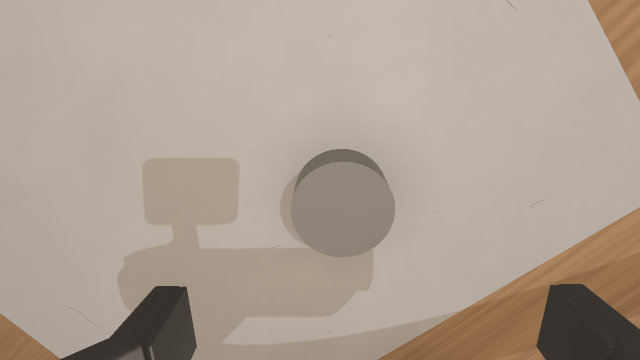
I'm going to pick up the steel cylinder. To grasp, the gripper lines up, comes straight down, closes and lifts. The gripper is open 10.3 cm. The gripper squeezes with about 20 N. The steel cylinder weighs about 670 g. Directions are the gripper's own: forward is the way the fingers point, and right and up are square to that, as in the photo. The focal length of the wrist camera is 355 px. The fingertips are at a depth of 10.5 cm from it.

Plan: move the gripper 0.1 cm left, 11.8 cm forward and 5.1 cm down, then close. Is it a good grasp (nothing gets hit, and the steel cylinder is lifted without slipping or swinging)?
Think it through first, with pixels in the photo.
Open fingertips: [266, 255] and [423, 254]
Their height above the table: 1.7 cm
Way in: clear.
The fingers overlap it by 1.2 cm from their tips.
They only catch its edge, so the first finger pushes it aside.
Answer: No
